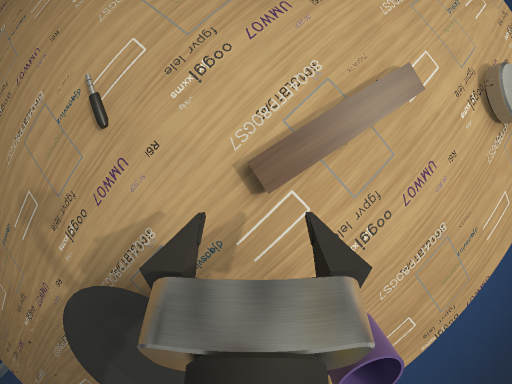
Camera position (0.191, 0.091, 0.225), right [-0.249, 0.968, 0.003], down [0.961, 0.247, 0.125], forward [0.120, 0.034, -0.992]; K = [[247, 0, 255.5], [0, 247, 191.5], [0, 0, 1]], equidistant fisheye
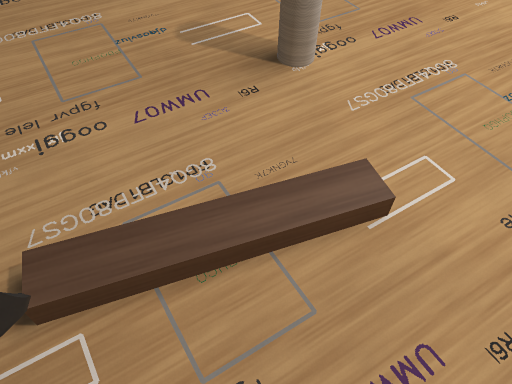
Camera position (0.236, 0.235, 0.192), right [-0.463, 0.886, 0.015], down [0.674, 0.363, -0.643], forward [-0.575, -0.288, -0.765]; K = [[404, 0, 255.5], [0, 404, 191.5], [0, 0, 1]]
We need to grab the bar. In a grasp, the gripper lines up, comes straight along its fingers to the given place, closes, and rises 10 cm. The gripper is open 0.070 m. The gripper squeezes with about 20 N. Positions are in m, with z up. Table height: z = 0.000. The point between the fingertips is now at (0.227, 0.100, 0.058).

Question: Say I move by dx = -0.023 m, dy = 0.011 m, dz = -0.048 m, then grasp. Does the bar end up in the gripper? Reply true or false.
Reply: false

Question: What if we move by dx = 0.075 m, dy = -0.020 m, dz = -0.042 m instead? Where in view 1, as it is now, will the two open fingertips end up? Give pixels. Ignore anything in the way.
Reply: (179, 273) and (252, 275)

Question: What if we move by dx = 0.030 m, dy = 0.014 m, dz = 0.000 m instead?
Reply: (216, 257) and (311, 256)

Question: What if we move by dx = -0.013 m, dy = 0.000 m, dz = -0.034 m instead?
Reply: (217, 190) and (301, 190)

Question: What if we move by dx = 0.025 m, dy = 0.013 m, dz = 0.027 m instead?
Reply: (209, 266) and (321, 265)

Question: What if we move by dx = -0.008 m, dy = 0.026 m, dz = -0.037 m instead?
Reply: (245, 203) and (326, 203)

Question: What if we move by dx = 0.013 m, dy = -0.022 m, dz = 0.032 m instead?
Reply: (157, 236) and (274, 238)

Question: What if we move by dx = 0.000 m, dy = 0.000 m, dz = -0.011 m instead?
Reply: (208, 211) and (302, 210)
